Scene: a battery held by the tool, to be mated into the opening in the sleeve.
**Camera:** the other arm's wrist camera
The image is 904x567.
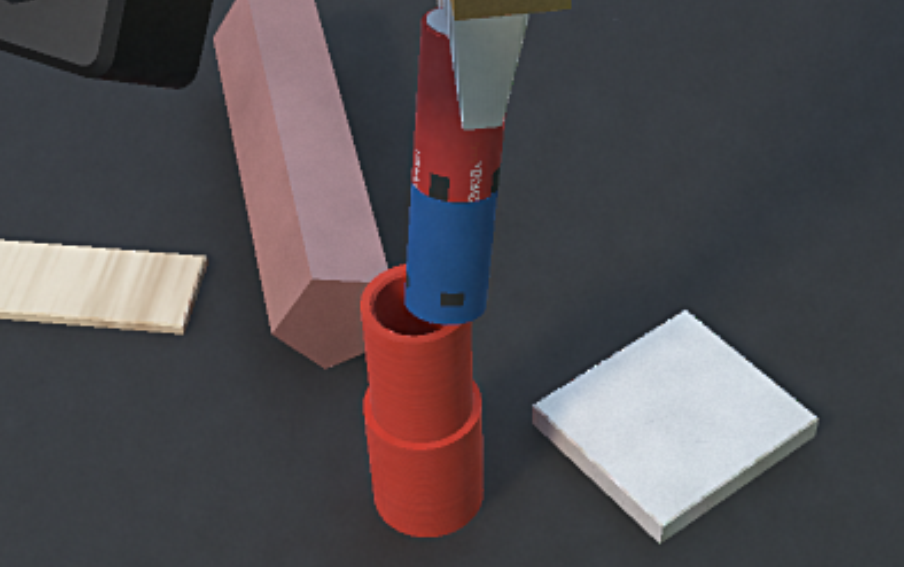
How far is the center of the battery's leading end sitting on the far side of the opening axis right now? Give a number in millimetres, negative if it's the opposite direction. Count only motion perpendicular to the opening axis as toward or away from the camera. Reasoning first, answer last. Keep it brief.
Tip at x=445, y=303, opening at x=415, y=302
Gap along the axis ≈ 2.3 mm
Pushed straight in, it lands at x=445, y=310
Its miss has a component of 10.1 px nearer to the camera
Scale that way ≈ 3.23 px/mm
Offset = 10.1 / 3.23 = 3.1 mm
So: -3.1
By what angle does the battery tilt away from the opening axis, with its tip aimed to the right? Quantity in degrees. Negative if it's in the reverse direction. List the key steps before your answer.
Tip at x=445, y=303
30 mm back along its center line: x=455, y=182
If it were straight, that would be at x=440, y=202
The difference has a component of 16.1 px to the right
At about 4.8 px/mm, that's 16.1 / 4.8 = 3.4 mm
Its upper end leans asin(3.4 / 30) = 7° that way, so its tip points to the left
So: -7
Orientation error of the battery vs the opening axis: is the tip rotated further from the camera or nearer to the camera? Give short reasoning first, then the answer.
If it were straight, the battery would be seen about 44° from end-on
It's seen about 58° from end-on
Its upper end leans 58 - 44 = 14° further from the camera, so its tip points nearer to the camera
So: nearer
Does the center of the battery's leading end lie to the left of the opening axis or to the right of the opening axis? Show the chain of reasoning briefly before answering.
Tip at x=445, y=303, opening at x=415, y=302
Gap along the axis ≈ 2.3 mm
Pushed straight in, it lands at x=445, y=310
Its miss has a component of 29.8 px to the right
Scale that way ≈ 4.46 px/mm
Offset = 29.8 / 4.46 = 6.7 mm
So: right
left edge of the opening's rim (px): x=373, y=304
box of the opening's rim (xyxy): [373, 272, 457, 333]
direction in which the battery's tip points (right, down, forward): [-0.07, 0.79, 0.61]
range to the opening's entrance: 33.6 cm
